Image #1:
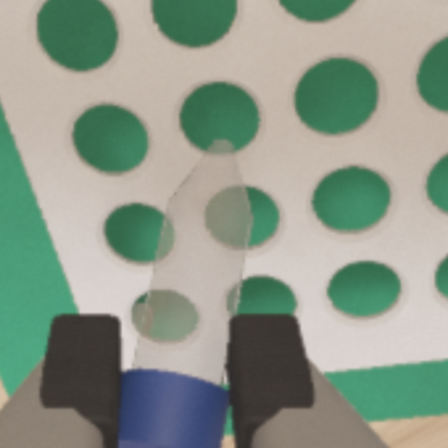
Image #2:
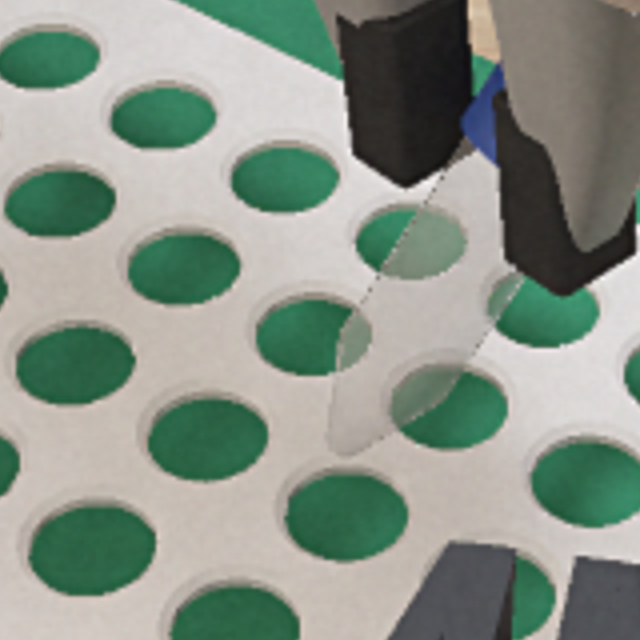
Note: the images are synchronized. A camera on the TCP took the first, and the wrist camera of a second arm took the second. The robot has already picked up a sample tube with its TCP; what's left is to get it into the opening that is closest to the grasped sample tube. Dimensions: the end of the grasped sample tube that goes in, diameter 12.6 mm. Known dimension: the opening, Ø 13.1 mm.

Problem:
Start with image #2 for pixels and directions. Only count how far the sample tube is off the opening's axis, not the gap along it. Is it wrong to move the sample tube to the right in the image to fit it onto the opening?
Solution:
No

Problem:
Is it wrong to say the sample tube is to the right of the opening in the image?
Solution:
Yes

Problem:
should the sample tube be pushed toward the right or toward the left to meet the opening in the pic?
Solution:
toward the right

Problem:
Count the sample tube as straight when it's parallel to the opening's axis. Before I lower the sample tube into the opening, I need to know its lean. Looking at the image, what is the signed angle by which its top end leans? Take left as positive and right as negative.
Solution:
-30°

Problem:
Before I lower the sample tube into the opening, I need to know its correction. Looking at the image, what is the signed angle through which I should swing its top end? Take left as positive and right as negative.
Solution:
30°

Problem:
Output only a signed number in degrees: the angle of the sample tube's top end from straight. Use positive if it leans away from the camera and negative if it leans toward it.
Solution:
18

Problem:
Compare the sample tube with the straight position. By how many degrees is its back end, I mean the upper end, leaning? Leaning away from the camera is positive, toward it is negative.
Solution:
+18°

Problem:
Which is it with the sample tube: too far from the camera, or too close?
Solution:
Too far from the camera, 0.8 mm.
